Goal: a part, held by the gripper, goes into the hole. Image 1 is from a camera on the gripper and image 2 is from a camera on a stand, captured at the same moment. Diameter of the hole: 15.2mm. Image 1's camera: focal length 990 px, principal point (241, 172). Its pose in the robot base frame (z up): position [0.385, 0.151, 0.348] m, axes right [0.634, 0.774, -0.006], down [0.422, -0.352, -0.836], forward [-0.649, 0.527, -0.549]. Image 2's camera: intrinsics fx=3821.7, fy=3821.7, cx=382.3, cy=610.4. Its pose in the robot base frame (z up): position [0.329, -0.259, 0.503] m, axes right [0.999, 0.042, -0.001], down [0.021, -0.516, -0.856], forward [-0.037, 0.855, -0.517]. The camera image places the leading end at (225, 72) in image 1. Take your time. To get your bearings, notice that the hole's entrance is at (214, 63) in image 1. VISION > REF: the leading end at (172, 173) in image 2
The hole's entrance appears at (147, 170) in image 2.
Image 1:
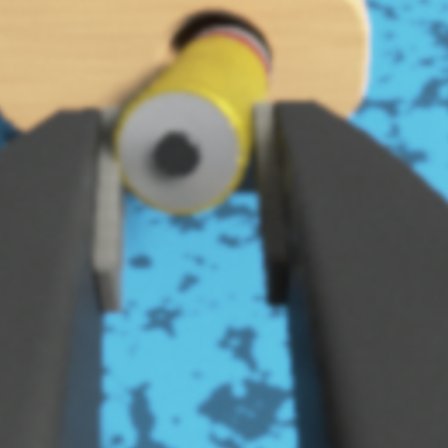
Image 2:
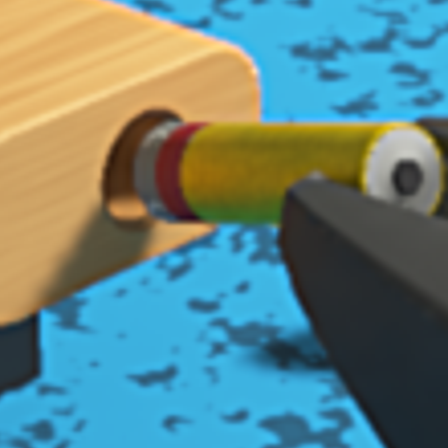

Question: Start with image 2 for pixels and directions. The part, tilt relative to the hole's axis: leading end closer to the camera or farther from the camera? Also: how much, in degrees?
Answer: 14° farther

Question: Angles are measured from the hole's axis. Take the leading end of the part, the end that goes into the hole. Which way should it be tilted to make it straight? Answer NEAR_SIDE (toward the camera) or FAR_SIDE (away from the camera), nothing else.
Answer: NEAR_SIDE
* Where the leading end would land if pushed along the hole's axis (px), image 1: (225, 63)
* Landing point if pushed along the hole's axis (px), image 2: (156, 166)

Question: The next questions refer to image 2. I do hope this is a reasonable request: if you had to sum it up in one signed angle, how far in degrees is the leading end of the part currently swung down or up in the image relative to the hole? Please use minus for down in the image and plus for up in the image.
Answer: -12°

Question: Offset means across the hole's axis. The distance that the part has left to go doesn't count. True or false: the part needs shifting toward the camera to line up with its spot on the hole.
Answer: True
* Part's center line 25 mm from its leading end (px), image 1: (206, 105)
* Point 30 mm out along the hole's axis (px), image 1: (208, 166)
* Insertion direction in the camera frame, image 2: [-0.74, -0.34, 0.57]
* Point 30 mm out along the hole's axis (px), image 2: (301, 231)
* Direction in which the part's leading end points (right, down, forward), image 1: [0.08, -0.27, 0.96]
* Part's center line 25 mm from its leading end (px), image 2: (284, 174)
